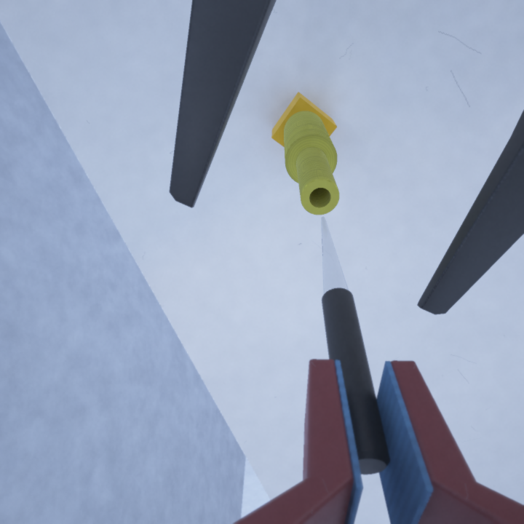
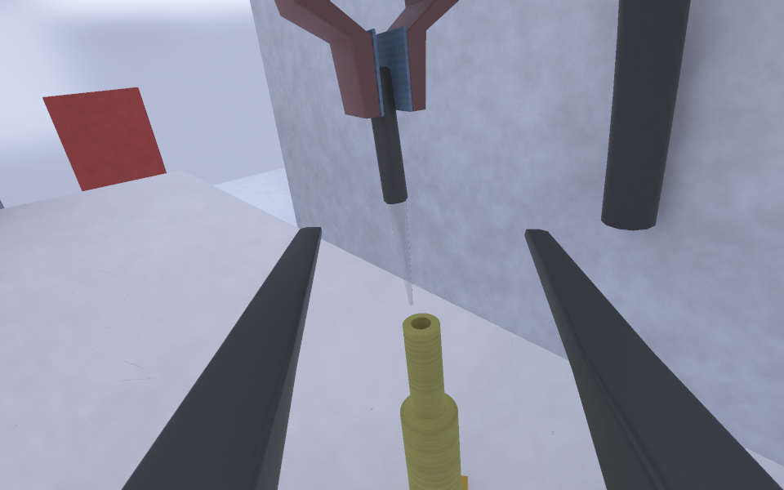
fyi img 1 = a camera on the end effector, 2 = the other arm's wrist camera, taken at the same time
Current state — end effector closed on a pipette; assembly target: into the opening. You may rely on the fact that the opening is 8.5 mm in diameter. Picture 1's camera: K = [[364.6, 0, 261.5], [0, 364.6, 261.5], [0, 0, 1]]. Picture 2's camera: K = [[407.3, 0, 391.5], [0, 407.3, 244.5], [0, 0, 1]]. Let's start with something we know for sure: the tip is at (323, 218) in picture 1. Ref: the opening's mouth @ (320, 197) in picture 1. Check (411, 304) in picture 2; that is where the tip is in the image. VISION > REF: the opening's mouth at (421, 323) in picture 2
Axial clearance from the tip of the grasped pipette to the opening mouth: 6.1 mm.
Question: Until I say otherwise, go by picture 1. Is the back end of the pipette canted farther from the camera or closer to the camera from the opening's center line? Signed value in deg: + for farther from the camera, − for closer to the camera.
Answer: 6.2

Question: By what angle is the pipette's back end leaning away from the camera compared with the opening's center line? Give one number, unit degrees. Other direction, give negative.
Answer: 6.2

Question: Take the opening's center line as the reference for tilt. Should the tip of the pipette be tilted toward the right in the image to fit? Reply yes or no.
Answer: no

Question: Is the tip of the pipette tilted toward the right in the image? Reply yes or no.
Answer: yes

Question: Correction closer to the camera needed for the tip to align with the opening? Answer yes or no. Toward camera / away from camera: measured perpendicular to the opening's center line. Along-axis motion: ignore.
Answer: Yes

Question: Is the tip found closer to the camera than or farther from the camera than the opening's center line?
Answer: Farther
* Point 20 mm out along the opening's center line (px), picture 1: (325, 219)
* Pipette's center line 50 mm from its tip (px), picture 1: (339, 312)
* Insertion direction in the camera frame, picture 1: [0.04, -0.54, 0.84]
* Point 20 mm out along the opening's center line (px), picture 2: (417, 280)
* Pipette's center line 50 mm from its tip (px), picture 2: (393, 185)
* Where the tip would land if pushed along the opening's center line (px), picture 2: (412, 316)
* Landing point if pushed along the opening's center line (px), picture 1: (321, 211)
